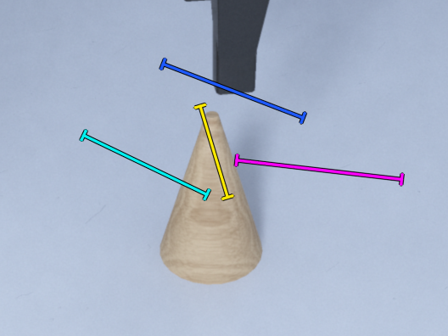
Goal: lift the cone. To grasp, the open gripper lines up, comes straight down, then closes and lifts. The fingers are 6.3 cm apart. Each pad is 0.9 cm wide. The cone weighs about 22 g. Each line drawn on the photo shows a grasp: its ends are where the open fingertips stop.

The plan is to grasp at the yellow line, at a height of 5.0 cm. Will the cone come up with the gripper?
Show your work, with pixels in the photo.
Open fingertips: (200, 106) and (227, 197)
Way in: clear.
The fingers overlap it by 1.5 cm from their tips.
Width at the pads: 1.3 cm
Once gripped, the pads press on it about 15° from head-on.
Weight: about 22 g
Center of mass: (211, 214), 0.1 cm horizontally from the middle of where it's gripped
The pads can hold that.
Answer: Yes
